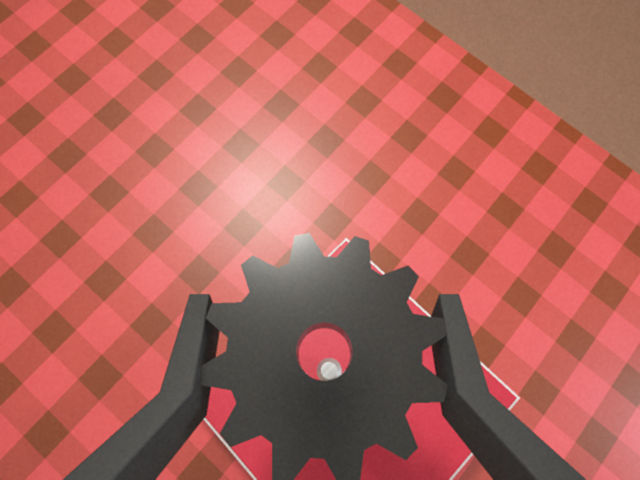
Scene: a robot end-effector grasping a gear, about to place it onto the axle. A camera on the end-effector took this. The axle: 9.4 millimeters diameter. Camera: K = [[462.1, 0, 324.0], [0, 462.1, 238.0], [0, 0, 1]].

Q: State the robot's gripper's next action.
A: Swing the gear's tail end 2° left, pivoting on its leading end. Then push it straight on.
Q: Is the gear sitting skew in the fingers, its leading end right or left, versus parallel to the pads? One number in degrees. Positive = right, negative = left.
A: 0
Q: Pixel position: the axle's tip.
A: [328, 370]
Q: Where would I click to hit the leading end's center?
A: [324, 354]
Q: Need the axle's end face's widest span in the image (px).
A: 17
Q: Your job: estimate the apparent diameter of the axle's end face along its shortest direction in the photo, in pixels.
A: 16
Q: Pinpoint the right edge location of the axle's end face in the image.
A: [337, 370]
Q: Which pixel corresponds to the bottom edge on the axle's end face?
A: [329, 378]
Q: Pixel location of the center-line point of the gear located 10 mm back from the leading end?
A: [324, 351]
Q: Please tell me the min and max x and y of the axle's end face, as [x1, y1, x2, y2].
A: [320, 362, 337, 378]
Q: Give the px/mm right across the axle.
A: 2.7
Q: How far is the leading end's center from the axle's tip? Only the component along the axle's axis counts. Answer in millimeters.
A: Hard to tell from nearly end-on: probably 53 to 72 mm. A look from the side would settle it.
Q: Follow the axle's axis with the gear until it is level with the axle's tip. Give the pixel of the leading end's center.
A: [331, 370]
